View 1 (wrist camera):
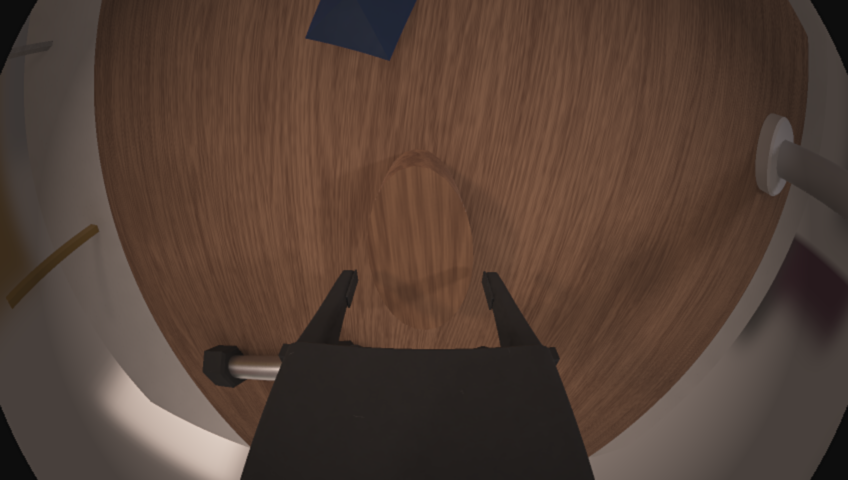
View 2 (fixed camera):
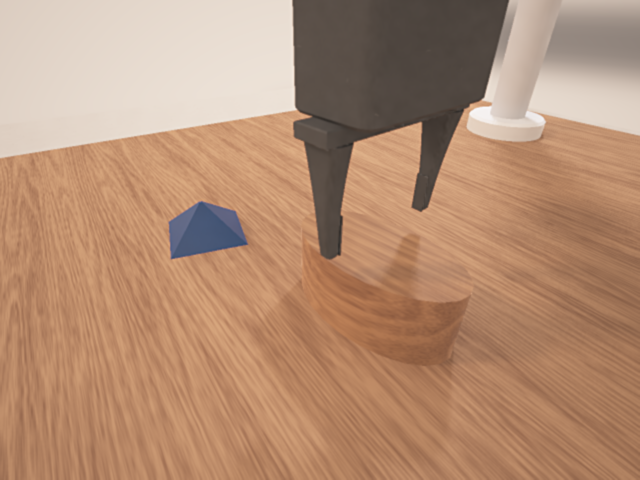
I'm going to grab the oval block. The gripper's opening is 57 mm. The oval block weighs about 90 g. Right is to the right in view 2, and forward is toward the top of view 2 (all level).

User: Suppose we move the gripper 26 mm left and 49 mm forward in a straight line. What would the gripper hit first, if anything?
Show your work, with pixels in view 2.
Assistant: Path of the gripper's tip: (379, 229) to (323, 183)
Height above the table: 51 mm to 51 mm
Nothing is in the way.
Answer: Nothing
